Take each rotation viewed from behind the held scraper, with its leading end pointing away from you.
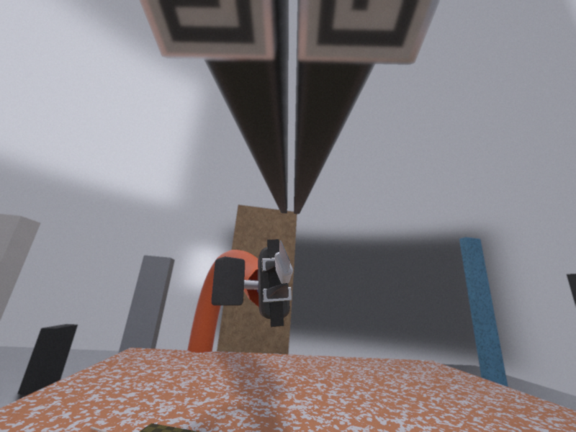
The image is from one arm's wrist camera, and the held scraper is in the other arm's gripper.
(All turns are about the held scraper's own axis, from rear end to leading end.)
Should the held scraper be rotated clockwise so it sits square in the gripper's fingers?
No

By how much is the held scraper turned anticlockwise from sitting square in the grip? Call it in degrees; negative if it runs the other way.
-20
